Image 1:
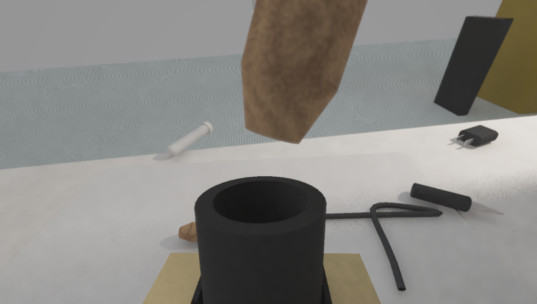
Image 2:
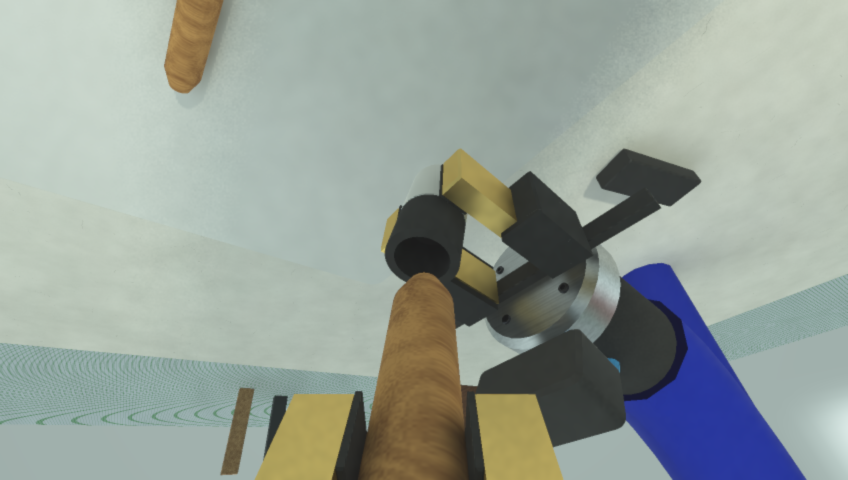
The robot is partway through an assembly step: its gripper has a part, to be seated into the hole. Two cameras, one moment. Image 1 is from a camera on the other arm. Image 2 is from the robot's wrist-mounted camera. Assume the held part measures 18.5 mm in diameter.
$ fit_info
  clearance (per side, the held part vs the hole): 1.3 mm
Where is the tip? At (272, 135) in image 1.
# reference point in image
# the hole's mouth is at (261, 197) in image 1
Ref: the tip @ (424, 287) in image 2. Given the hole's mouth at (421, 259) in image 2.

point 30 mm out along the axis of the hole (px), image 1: (258, 51)
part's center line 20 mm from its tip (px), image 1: (303, 29)
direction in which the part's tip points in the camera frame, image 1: [-0.28, 0.94, 0.18]
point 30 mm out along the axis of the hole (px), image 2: (404, 324)
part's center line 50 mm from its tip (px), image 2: (417, 413)
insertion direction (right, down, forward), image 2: [0.16, -0.60, 0.78]
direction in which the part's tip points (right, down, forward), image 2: [0.00, -0.39, 0.92]
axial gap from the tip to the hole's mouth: 14 mm
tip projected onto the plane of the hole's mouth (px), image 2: (430, 259)
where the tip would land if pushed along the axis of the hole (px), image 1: (272, 202)
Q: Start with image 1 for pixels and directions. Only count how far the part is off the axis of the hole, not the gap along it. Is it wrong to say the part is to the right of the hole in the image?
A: No
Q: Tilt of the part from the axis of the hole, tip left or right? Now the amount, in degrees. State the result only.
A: left, 17°
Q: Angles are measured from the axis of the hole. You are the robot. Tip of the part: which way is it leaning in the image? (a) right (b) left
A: b
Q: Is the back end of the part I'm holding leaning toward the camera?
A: No.
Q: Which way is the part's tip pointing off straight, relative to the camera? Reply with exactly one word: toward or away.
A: toward
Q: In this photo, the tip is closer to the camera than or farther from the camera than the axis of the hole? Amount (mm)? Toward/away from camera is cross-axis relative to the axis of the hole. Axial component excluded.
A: closer, 2 mm
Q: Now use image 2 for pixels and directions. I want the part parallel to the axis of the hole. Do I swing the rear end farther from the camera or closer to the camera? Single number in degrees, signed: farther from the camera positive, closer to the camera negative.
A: +16
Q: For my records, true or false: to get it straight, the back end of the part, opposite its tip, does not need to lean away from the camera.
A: False
